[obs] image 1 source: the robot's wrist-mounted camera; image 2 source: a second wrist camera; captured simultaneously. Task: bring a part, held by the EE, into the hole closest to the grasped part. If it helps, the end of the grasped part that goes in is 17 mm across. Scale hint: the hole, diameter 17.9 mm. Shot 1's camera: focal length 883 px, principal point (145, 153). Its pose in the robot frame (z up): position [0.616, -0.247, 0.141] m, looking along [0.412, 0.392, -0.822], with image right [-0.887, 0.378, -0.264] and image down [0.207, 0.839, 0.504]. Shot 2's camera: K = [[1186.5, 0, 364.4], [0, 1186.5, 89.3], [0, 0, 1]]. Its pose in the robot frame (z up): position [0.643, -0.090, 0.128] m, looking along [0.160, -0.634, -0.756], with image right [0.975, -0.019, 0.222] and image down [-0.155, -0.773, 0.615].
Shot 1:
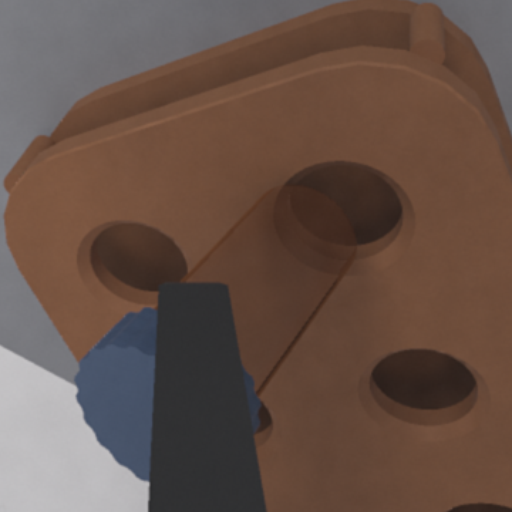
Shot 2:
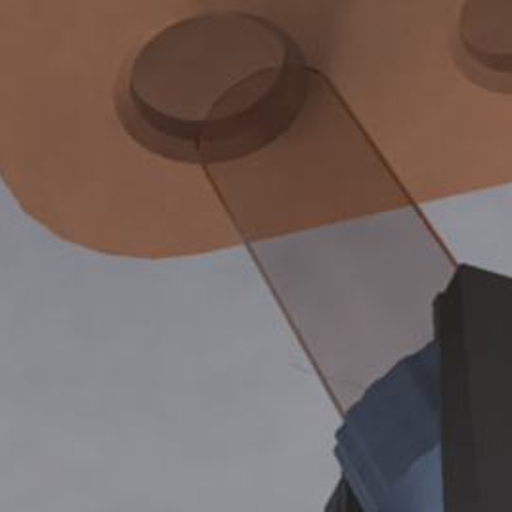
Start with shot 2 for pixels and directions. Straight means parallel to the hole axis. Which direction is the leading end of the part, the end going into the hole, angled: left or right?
left

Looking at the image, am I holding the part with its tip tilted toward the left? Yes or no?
Yes

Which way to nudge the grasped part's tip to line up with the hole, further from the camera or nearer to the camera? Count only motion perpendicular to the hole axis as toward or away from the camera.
nearer

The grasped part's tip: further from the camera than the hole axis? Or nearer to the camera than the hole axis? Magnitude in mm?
2 mm further
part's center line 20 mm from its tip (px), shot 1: (246, 302)
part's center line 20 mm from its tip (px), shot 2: (347, 253)
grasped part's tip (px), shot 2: (263, 119)

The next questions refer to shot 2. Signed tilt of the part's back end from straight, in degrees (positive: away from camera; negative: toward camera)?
+9°

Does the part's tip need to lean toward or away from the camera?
It needs to lean away from the camera.
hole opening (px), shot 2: (213, 90)
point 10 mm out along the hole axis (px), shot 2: (225, 149)
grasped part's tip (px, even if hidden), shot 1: (305, 230)

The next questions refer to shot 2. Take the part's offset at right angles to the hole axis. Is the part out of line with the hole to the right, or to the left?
right

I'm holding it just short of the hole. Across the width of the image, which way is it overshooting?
To the right.
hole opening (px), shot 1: (342, 220)
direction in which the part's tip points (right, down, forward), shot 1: [0.53, -0.42, 0.73]
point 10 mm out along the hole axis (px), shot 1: (337, 259)
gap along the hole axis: 4 mm
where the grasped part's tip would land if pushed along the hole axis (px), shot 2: (258, 97)
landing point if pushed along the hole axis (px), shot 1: (308, 216)
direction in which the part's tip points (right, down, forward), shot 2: [-0.47, -0.65, 0.60]
